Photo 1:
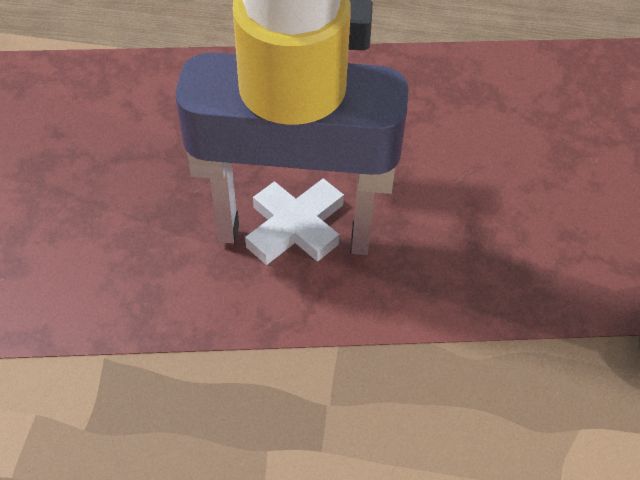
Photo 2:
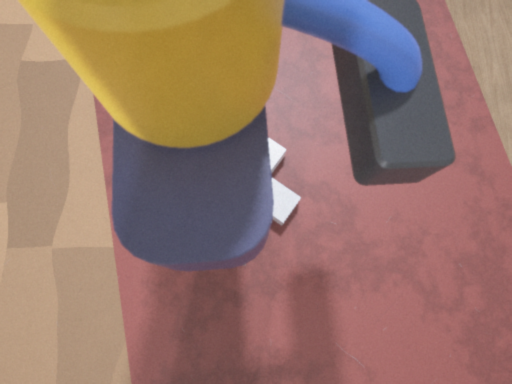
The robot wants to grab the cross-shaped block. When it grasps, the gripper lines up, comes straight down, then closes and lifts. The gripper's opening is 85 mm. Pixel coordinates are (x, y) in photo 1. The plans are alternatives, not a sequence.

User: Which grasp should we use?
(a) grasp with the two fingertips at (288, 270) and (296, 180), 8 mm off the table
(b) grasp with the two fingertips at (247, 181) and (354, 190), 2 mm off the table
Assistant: (a)

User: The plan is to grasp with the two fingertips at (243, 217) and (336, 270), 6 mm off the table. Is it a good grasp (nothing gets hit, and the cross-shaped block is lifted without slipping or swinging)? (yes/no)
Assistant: yes

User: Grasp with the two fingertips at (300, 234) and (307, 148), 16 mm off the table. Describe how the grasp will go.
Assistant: The fingers miss it, and close on air.

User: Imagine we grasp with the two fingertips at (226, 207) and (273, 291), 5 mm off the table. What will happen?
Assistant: It's held firmly, and lifts cleanly.

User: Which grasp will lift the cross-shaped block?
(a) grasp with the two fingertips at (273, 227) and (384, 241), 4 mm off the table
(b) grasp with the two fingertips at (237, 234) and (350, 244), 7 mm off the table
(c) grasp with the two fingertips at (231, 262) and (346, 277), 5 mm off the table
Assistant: (b)

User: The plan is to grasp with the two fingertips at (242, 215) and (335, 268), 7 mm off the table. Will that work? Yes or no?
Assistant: Yes

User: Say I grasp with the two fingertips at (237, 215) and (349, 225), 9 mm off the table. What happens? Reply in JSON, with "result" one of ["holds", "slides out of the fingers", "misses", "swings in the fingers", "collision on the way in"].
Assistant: {"result": "holds"}
